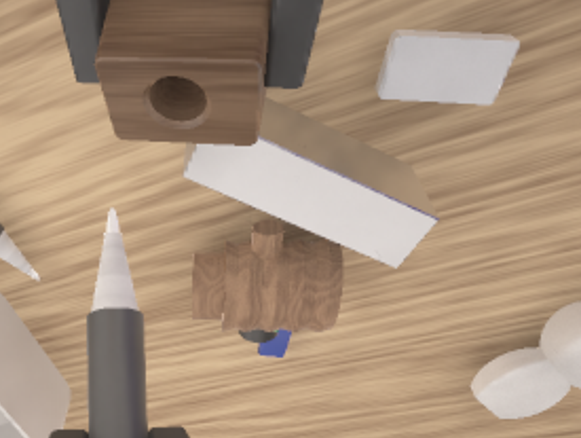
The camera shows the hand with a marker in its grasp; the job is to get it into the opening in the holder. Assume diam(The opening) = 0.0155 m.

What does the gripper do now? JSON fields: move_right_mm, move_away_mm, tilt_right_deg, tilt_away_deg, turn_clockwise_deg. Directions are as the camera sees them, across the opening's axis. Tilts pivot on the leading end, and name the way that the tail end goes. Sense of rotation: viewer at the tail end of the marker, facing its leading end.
{"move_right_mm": 10.5, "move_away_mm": -6.6, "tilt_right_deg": -13, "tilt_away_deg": -1, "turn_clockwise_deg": 0}

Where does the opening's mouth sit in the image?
(176, 104)

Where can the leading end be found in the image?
(112, 209)

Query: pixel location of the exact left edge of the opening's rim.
(148, 96)

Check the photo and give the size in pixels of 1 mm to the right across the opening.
3.8

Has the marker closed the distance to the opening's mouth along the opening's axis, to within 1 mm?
no

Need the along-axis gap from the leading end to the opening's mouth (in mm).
30.0

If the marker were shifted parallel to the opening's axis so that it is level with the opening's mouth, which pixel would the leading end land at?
(134, 111)

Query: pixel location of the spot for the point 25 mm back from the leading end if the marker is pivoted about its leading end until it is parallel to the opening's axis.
(92, 297)
